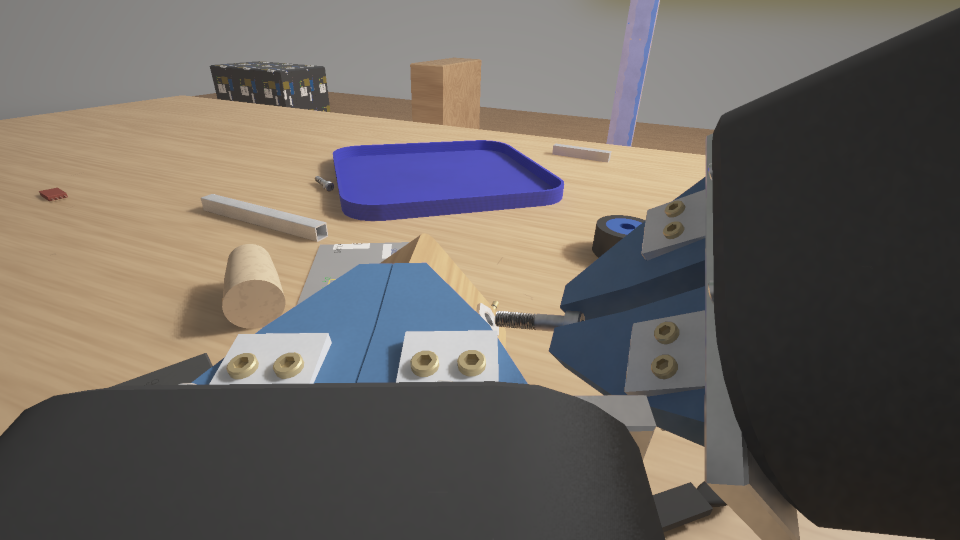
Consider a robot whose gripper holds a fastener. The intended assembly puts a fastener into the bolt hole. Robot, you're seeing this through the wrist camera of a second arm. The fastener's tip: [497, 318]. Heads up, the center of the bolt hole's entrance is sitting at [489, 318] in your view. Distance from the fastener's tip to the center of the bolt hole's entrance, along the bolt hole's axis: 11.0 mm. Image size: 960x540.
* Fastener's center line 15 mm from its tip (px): [545, 322]
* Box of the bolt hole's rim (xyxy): [485, 312, 493, 325]
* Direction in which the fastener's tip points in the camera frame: [-0.90, -0.03, 0.43]
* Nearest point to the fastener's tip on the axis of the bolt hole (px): [514, 304]
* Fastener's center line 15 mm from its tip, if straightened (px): [539, 294]
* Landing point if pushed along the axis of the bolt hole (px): [468, 335]
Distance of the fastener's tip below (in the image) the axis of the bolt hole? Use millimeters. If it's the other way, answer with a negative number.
1
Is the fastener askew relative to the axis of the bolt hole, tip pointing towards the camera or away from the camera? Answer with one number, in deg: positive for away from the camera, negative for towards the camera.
6
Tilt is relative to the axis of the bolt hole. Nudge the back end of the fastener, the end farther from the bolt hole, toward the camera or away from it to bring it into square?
Away from it
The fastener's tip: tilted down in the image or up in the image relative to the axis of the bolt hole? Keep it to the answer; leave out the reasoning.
Up
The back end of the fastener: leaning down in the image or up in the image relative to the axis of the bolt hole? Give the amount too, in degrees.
31° down
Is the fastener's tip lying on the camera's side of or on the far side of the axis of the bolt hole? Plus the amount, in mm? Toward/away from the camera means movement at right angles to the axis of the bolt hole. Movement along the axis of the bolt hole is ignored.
22 mm to the camera's side
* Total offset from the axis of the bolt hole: 22 mm
